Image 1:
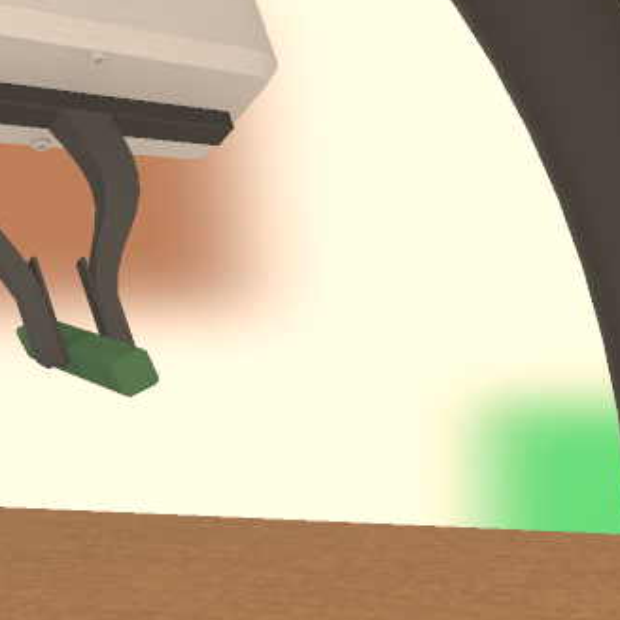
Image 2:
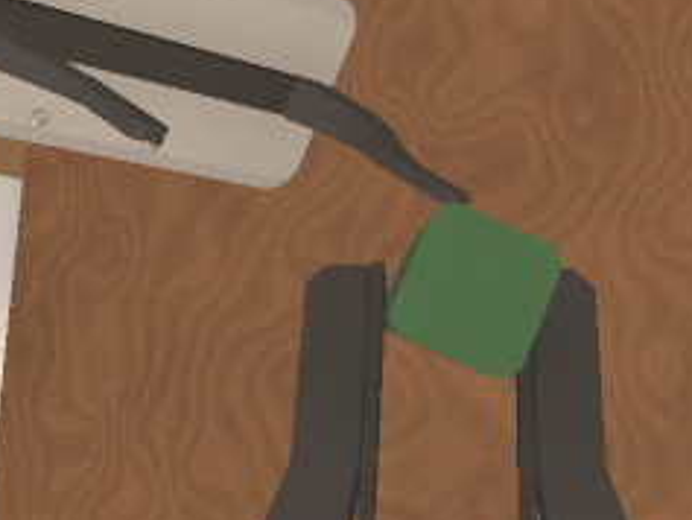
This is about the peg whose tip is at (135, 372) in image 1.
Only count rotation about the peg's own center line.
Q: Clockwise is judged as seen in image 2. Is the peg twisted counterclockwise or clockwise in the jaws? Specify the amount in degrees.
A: 22° clockwise
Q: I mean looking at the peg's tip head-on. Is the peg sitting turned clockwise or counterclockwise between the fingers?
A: counterclockwise
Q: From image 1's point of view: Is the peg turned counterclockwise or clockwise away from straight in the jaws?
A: counterclockwise
